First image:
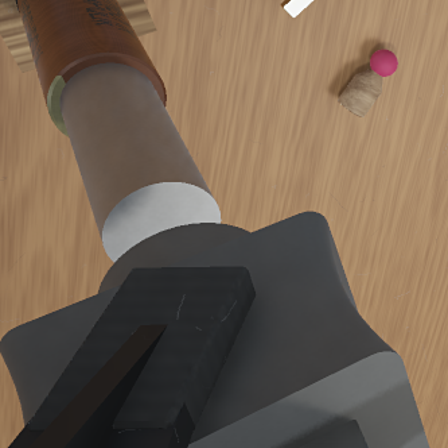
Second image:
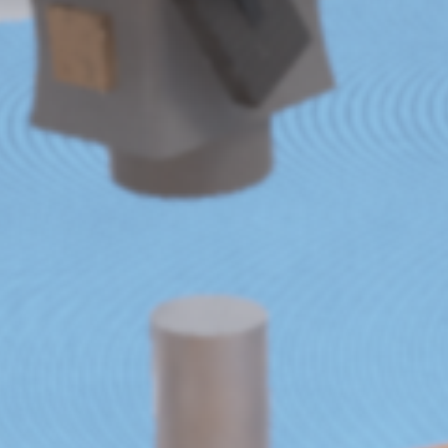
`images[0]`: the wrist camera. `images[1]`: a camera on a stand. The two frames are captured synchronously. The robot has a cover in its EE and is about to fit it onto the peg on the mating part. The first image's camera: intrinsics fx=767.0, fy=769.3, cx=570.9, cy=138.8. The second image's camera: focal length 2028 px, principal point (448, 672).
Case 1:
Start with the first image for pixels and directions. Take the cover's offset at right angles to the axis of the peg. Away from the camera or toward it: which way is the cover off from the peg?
toward

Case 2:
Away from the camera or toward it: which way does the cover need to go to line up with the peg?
away

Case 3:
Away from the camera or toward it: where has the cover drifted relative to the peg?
Toward it

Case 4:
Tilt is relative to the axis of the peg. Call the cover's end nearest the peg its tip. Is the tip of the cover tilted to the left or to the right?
The tip is tilted to the right.

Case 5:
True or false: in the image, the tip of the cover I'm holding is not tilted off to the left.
True
